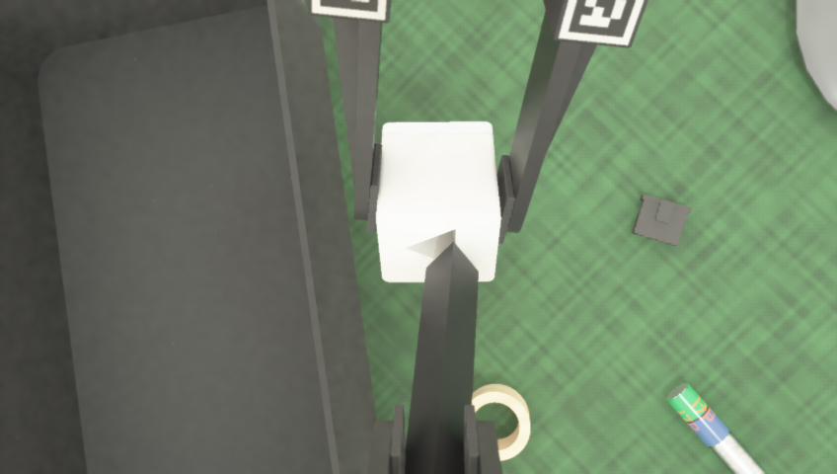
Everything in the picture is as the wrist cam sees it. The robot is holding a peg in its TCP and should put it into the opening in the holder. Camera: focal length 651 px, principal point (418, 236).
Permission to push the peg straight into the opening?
No. Tilt the peg's back end 5° to the right, pivoting on its leading end. Turn it 30° clockwise, as seen from its back end. Move the peg 4.0 mm to the left and 3.2 mm toward the viewer. Then push it straight in.
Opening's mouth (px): (438, 249)
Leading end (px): (452, 260)
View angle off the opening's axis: 51°
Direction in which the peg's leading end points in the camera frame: [0.10, -0.78, 0.62]
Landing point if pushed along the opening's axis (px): (452, 256)
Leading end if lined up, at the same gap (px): (438, 253)
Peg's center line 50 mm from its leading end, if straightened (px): (457, 431)
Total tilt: 5°
